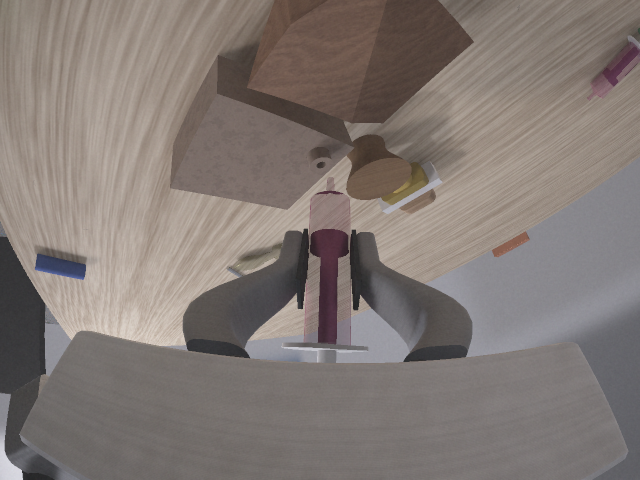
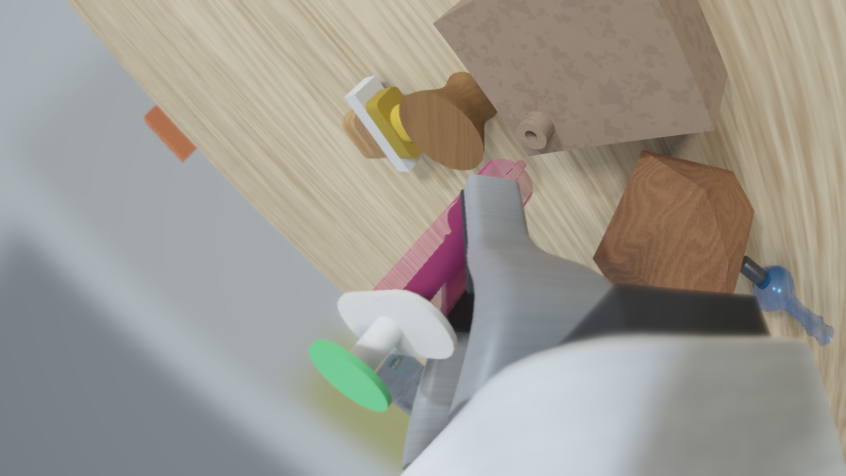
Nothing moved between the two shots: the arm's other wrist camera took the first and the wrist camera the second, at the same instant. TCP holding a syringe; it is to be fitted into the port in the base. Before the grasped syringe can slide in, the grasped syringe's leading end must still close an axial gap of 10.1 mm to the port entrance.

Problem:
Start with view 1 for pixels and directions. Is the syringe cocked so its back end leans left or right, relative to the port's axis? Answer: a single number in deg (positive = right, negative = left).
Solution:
-15

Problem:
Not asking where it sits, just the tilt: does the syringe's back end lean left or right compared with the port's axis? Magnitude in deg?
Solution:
Left, 15°

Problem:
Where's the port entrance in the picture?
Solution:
[321, 165]

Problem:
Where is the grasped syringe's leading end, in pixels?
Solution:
[330, 178]

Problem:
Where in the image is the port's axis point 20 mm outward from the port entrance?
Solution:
[332, 201]

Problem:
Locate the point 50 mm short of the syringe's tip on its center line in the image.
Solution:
[328, 294]

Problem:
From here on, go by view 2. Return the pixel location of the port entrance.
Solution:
[531, 136]

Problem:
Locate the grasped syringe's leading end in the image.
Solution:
[522, 163]

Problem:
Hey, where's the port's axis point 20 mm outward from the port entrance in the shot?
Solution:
[501, 178]

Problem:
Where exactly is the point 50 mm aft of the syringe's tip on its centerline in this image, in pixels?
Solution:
[438, 268]

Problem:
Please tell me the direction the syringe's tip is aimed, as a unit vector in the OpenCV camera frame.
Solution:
[0.53, -0.59, 0.60]

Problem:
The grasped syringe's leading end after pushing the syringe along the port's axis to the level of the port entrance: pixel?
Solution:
[536, 143]

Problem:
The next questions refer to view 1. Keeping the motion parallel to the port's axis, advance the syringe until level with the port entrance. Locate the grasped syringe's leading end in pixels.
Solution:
[324, 161]
